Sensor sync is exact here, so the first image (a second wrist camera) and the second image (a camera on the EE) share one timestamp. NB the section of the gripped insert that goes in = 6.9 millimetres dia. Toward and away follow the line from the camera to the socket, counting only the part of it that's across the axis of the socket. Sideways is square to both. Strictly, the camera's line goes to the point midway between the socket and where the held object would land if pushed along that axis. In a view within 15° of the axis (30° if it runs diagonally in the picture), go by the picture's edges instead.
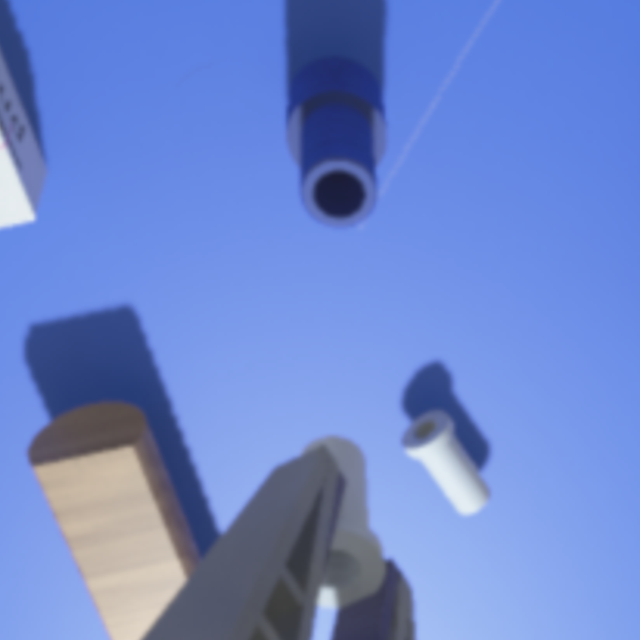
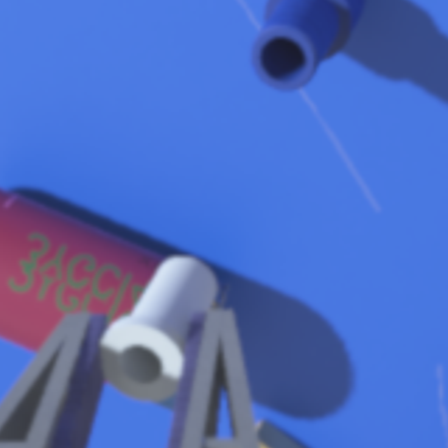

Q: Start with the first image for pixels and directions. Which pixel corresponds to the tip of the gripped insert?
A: [332, 463]

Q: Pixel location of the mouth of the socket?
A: [339, 194]

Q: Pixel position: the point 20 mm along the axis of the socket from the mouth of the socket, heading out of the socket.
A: [341, 264]

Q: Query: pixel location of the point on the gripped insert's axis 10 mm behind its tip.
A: [333, 522]

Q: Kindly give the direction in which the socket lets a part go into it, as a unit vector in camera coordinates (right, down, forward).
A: [-0.12, -0.62, 0.78]

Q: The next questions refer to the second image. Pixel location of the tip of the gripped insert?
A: [186, 284]

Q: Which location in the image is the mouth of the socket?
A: [283, 59]

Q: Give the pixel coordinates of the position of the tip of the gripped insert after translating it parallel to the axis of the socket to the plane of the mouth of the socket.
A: [313, 63]

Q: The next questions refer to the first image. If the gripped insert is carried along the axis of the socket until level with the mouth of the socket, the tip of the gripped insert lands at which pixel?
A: [324, 164]

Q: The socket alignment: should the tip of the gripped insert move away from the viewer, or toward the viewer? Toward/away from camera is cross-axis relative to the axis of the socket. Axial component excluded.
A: away

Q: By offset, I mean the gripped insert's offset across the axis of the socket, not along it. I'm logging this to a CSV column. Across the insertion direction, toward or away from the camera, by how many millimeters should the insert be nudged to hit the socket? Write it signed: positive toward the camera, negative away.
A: -4.4

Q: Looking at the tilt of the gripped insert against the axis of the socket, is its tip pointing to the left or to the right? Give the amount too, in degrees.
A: 0 deg

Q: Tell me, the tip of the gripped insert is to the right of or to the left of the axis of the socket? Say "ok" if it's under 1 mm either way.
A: left
